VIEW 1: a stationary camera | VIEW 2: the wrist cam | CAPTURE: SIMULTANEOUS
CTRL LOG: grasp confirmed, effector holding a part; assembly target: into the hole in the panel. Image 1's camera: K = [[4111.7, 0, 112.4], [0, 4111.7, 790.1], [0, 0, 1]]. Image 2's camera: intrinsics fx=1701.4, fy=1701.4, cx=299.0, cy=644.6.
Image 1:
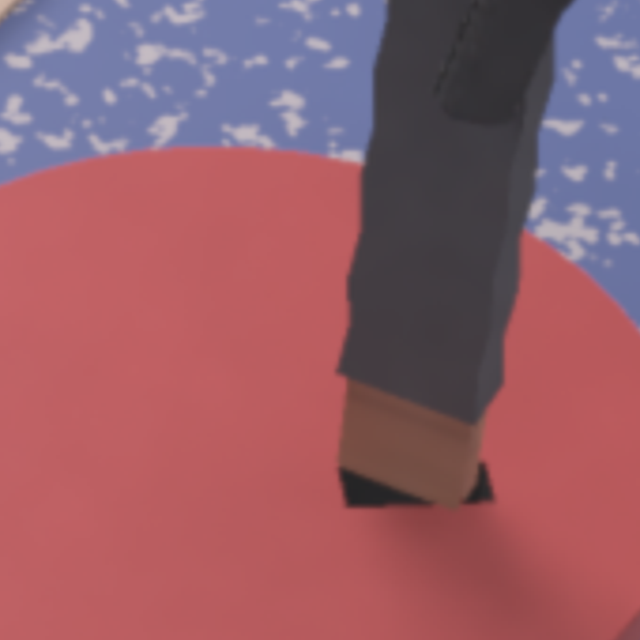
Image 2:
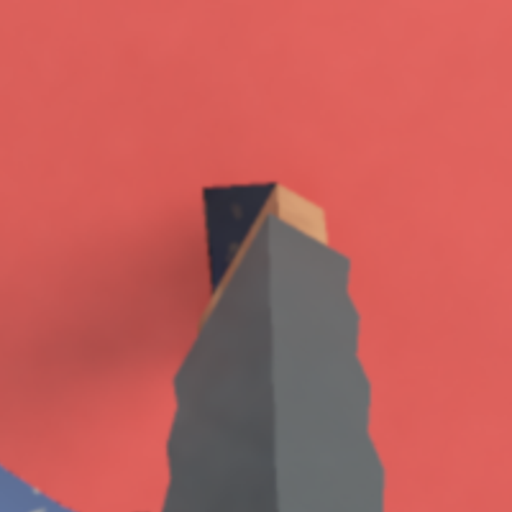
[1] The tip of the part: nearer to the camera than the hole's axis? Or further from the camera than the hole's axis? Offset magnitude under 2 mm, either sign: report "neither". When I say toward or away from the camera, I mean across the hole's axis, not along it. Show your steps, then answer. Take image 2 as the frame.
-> Image 2: tip at (259,264), hole at (246,275)
Image 1: tip at (405,476), hole at (416,484)
Let g be the gap along the axis, d the offset away from image 2's camera, and s the offset to the right in image 2
s ≈ 1.4 mm
In image 2 it looks -1.2 mm out along the axis: 0.32 g + 0.95 d - 0.01 s = -1.2
In image 1 it looks 0.9 mm out along the axis: 0.73 g + 0.13 d + 0.67 s = 0.9
Solving: g = 0.2 mm, d = -1.3 mm
Answer: neither

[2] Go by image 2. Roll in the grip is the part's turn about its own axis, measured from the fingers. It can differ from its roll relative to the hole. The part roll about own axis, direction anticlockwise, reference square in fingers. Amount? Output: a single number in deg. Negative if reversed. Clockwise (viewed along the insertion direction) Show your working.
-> Across its tip, its midline runs from (238,252) to (280,276)
Square in the fingers, that would run from (234,264) to (283,264)
So it's rolled about 30° clockwise
Answer: -30

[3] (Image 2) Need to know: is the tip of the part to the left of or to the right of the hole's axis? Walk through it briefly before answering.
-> Tip at (259,264), hole at (246,275)
Gap along the axis ≈ 0.2 mm
Pushed straight in, it lands at (259,264)
Its miss has a component of 12.7 px to the right
Scale that way ≈ 9.03 px/mm
Offset = 12.7 / 9.03 = 1.4 mm
Answer: Right

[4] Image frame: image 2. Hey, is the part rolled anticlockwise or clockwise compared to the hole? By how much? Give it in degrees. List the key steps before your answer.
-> Across its tip, its midline runs from (238,252) to (280,276)
Matched to the hole, that would run from (235,266) to (283,262)
So it's rolled about 34° clockwise
Answer: Clockwise, 34 deg
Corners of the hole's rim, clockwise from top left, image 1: (336,466), (485,460), (496,502), (345,508)
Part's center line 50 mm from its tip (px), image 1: (447,186)
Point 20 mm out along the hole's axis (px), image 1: (432,373)
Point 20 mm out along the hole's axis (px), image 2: (246,340)
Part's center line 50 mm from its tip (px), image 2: (262,453)
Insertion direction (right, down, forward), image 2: [-0.03, -0.51, 0.86]
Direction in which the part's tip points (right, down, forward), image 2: [-0.03, -0.51, 0.86]
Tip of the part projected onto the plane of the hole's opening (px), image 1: (405,477)
